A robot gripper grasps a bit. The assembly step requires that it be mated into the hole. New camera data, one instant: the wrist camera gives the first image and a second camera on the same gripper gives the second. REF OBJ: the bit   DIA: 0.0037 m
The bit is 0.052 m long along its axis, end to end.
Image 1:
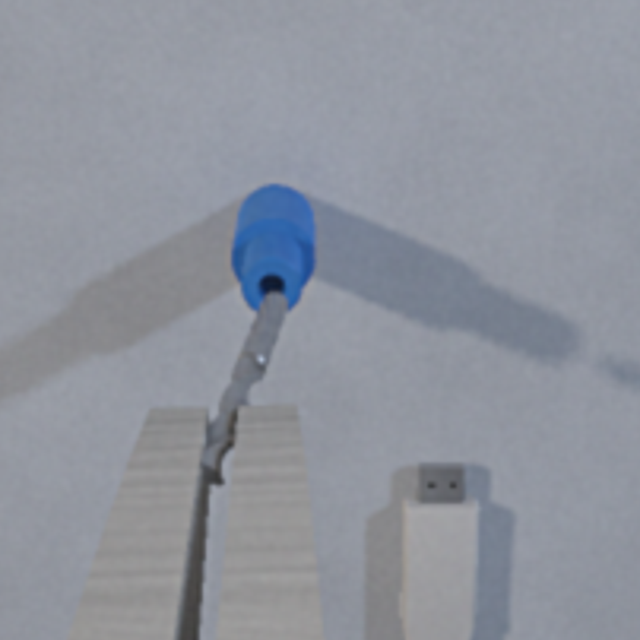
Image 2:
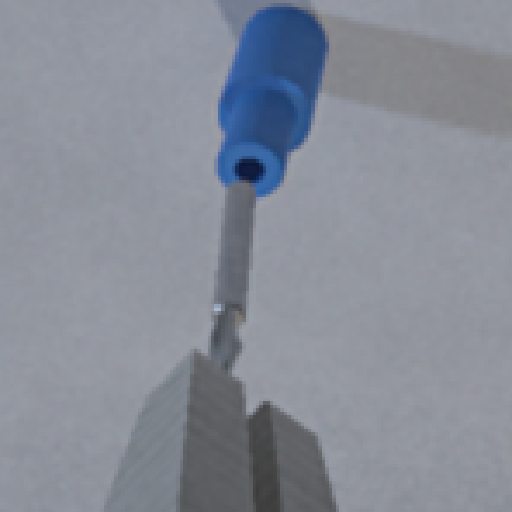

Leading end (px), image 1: x=275, y=304
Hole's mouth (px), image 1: x=271, y=287
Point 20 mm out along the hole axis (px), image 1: x=268, y=336
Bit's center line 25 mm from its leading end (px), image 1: x=248, y=373
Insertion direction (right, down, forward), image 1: [-0.01, -0.28, 0.96]
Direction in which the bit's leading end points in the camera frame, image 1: [0.10, -0.28, 0.95]
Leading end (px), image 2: x=241, y=191
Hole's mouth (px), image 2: x=249, y=170
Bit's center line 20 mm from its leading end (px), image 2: x=230, y=298
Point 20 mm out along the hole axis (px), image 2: x=225, y=261
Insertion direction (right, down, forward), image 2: [0.10, -0.53, 0.84]
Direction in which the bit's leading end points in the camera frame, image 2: [0.01, -0.60, 0.80]
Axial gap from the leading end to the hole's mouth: 6.2 mm
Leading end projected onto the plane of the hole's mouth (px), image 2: x=248, y=165
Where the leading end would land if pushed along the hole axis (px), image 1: x=276, y=290
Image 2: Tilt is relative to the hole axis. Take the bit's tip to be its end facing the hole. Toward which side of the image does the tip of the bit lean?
Left
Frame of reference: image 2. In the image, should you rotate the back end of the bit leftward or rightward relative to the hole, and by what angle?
Leftward, 5.8°
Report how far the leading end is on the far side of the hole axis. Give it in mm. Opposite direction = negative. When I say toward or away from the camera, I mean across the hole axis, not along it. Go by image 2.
-0.6
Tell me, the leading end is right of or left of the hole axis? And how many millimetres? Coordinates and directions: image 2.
0.3 mm left
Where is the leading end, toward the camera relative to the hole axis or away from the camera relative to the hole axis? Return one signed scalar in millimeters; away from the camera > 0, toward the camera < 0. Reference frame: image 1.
0.4
